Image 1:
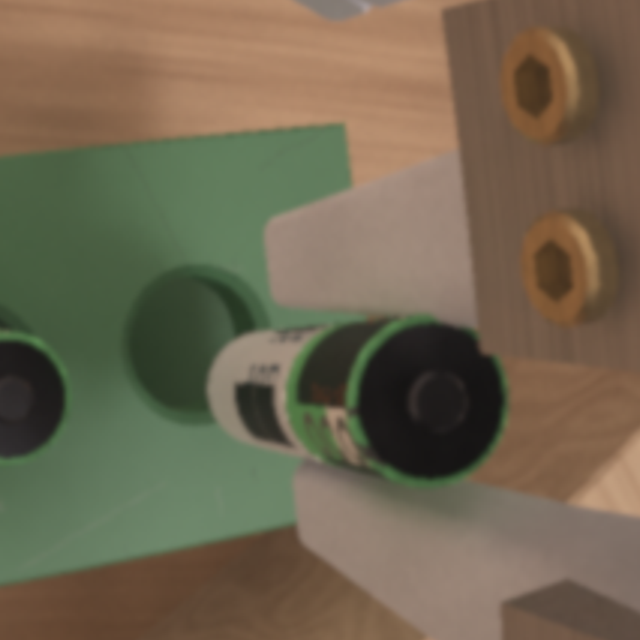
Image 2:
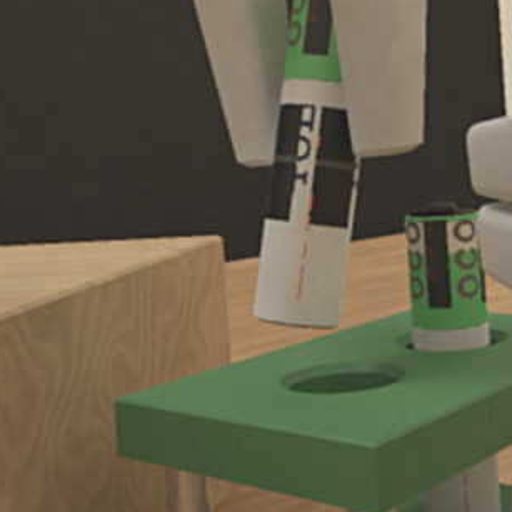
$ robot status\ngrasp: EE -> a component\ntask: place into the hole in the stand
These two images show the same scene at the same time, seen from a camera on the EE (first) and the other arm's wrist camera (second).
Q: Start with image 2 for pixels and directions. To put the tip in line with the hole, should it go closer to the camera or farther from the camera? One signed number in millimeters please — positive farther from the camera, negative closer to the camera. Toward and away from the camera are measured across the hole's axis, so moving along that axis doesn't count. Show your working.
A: Image 2: tip at (296, 322), hole at (343, 376)
Image 1: tip at (262, 388), hole at (198, 345)
Let g be the gap along the axis, d the offset away from image 2's camera, and s the offset to the right in image 2
s ≈ -5.2 mm
In image 2 it looks 6.8 mm out along the axis: 0.97 g + 0.23 d = 6.8
In image 1 it looks 3.2 mm across the axis (down is positive): 0.85 d - 0.53 s = 3.2
Solving: g = 6.9 mm, d = 0.5 mm
Answer: -0.5
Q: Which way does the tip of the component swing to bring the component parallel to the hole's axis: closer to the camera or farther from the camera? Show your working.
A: If it were straight, the component would be seen about 80° from end-on
It's seen about 84° from end-on
Its tail end leans 84 - 80 = 4° farther from the camera, so its tip points closer to the camera
Answer: Farther
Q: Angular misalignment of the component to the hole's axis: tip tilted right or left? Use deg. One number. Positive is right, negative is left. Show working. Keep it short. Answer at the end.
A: Tip at (296, 322)
30 mm back along its center line: (326, 76)
If it were straight, that would be at (279, 73)
The difference has a component of 47.4 px right
At about 8.24 px/mm, that's 47.4 / 8.24 = 5.8 mm
Its tail end leans asin(5.8 / 30) = 11° that way, so its tip points left
Answer: -11
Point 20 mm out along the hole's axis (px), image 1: (289, 357)
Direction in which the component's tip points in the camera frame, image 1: [-0.16, 0.04, 0.99]
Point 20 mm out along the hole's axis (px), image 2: (331, 211)
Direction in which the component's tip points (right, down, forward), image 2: [-0.12, 0.99, -0.07]
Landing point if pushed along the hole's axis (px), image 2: (300, 379)
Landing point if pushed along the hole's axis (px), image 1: (233, 383)
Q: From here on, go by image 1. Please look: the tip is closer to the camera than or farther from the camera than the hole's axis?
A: Farther
